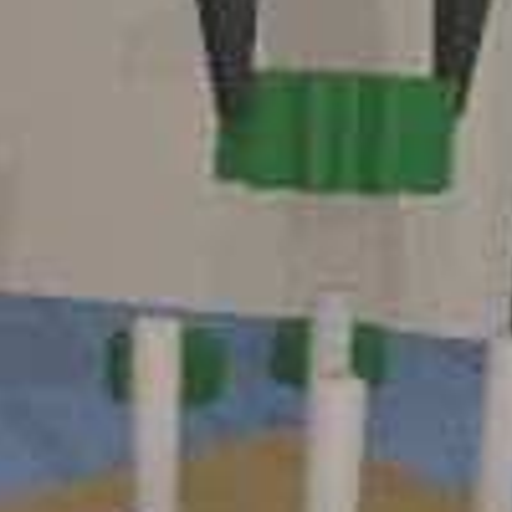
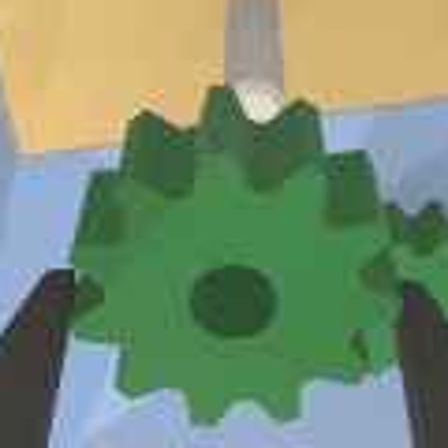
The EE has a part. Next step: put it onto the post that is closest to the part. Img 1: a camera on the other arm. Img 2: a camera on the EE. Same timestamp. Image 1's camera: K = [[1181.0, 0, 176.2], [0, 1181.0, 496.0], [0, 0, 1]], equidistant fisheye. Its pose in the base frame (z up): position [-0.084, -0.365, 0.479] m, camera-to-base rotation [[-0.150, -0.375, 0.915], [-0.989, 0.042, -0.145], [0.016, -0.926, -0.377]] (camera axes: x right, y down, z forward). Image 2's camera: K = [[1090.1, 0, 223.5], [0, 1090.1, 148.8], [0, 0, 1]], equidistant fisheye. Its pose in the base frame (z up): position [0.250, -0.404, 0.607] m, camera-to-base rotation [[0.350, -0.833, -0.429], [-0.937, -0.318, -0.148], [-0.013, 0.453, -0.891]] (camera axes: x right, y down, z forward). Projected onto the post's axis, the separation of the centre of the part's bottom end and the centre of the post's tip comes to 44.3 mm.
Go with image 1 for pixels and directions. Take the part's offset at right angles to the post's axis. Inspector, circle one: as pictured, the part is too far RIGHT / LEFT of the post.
Left

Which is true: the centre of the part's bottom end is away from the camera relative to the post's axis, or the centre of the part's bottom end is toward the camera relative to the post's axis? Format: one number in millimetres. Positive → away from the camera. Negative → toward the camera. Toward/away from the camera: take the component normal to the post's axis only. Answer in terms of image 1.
-2.2

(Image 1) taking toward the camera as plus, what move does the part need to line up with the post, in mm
-2.2 mm

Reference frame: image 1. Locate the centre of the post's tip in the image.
(338, 375)

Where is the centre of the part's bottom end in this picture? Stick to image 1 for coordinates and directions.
(333, 180)

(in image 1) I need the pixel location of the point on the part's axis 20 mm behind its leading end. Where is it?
(336, 88)

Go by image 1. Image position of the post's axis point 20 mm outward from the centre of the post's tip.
(343, 289)

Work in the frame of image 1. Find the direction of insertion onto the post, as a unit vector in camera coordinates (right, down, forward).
[-0.02, 0.93, 0.38]

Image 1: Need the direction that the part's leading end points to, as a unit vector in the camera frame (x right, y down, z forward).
[-0.02, 0.93, 0.38]

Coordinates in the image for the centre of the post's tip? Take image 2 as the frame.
(255, 113)

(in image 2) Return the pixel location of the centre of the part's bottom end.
(234, 223)

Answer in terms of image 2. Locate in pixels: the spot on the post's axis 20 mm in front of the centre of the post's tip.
(256, 158)

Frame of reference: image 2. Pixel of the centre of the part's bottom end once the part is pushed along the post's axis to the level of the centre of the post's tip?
(235, 111)

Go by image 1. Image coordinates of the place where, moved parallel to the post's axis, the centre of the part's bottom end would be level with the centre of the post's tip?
(323, 377)

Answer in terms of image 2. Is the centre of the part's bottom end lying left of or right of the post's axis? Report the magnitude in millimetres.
left, 4.1 mm
